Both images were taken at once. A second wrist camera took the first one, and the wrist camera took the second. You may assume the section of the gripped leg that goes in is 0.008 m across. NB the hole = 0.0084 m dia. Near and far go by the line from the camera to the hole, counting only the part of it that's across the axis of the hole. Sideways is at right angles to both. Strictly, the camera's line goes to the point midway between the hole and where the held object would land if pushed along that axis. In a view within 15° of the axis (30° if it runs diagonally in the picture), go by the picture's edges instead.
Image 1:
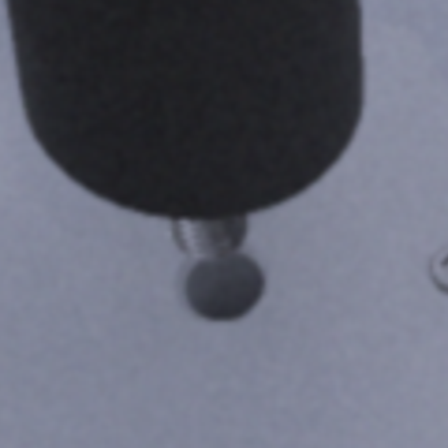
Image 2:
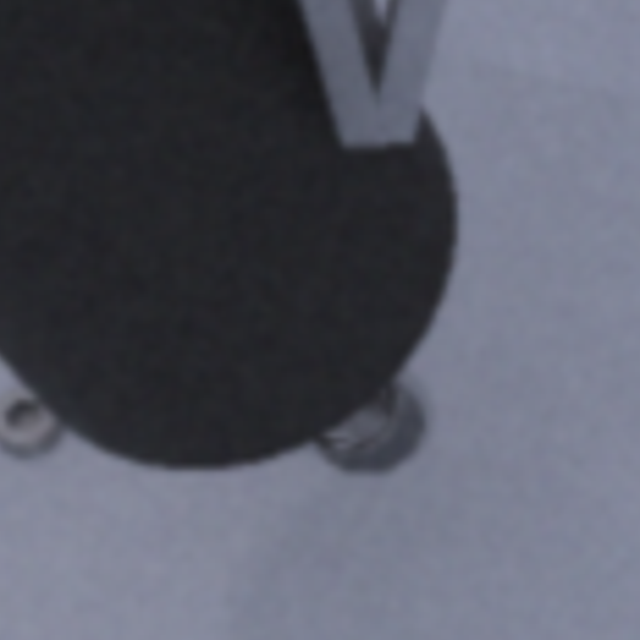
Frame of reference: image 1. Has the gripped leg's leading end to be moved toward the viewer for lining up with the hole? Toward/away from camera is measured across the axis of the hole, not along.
Yes
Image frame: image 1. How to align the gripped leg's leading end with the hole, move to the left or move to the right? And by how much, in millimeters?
1.2 mm left
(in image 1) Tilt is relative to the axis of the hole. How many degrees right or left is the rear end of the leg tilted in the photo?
12.1° right.
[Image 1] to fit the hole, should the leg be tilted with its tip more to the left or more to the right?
right
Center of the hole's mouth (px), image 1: x=222, y=281
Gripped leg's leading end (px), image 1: x=209, y=230
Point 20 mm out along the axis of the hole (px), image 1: x=172, y=186
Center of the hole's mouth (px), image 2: x=365, y=418
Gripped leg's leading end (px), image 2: x=352, y=407
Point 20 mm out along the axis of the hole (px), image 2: x=320, y=260
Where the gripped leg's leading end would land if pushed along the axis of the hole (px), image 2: x=365, y=451
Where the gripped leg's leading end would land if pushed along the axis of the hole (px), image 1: x=223, y=258
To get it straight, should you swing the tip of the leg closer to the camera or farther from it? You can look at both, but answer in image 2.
closer
